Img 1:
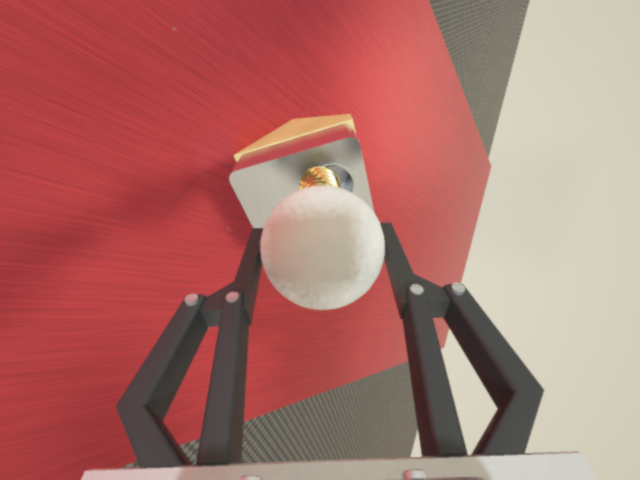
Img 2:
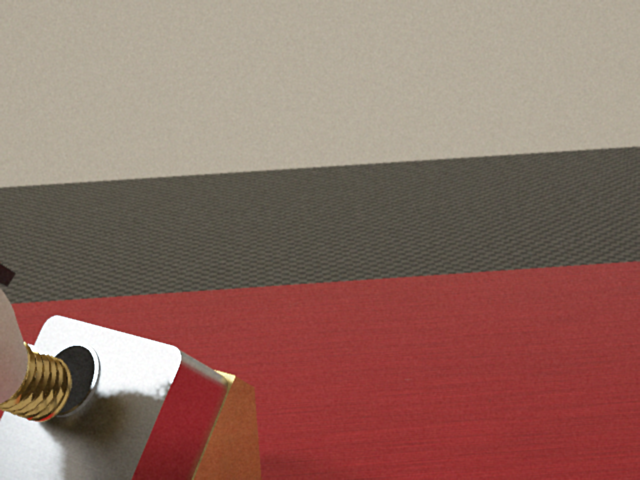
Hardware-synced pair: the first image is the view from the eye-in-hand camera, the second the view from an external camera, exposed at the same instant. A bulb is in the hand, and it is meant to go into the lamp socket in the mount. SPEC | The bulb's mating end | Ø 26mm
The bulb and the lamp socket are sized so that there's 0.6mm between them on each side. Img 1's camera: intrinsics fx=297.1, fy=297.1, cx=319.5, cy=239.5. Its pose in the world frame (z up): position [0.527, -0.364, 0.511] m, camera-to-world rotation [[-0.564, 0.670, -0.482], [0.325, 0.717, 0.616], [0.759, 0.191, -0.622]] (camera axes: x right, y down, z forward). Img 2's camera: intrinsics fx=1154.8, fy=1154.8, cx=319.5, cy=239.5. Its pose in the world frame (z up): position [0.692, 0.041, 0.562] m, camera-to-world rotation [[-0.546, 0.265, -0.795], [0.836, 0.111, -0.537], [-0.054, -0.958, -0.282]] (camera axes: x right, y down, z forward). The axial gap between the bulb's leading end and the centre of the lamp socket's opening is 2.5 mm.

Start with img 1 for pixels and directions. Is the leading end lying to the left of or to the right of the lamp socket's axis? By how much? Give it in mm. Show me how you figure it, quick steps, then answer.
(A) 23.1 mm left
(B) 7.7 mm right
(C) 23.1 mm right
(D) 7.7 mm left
Leading end at (319, 184), lamp socket at (332, 186)
Gap along the axis ≈ 2.5 mm
Pushed straight in, it lands at (319, 182)
Its miss has a component of 12.2 px left
Scale that way ≈ 1.58 px/mm
Offset = 12.2 / 1.58 = 7.7 mm
Final answer: D
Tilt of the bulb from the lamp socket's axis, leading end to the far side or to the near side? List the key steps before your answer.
Leading end at (319, 184)
50 mm back along its center line: (321, 234)
If it were straight, that would be at (323, 229)
The difference has a component of 5.3 px to the far side
At about 1.68 px/mm, that's 5.3 / 1.68 = 3.2 mm
Its rear end leans asin(3.2 / 50) = 4° that way, so its leading end points to the near side
Final answer: Near side
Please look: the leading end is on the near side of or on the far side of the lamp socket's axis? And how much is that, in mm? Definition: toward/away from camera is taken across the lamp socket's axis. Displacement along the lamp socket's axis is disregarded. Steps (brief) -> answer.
Img 1: leading end at (319, 184), lamp socket at (332, 186)
Img 2: leading end at (46, 390), lamp socket at (67, 378)
Let g be the gap along the axis, d the offset away from img 1's camera, and s the offset to the right in img 1
s ≈ -7.7 mm
In img 1 it looks -2.7 mm out along the axis: 0.44 g + 0.9 d + 0.04 s = -2.7
In img 2 it looks 4.7 mm out along the axis: 0.74 g - 0.67 d - 0.04 s = 4.7
Solving: g = 2.4 mm, d = -3.9 mm
Final answer: 3.9 mm to the near side
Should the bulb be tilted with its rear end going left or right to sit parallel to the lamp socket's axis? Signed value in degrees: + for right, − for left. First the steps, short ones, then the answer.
Leading end at (319, 184)
50 mm back along its center line: (321, 234)
If it were straight, that would be at (323, 229)
The difference has a component of 2.3 px left
At about 2.03 px/mm, that's 2.3 / 2.03 = 1.1 mm
Its rear end leans asin(1.1 / 50) = 1° that way, so its leading end points right
Final answer: 1
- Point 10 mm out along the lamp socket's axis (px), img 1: (333, 194)
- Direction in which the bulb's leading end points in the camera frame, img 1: [-0.02, -0.64, 0.77]
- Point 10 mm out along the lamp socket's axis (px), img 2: (49, 369)
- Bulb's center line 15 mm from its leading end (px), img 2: (20, 379)
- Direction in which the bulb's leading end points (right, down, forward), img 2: [0.47, 0.38, 0.80]
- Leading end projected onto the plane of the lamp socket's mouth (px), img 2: (51, 392)
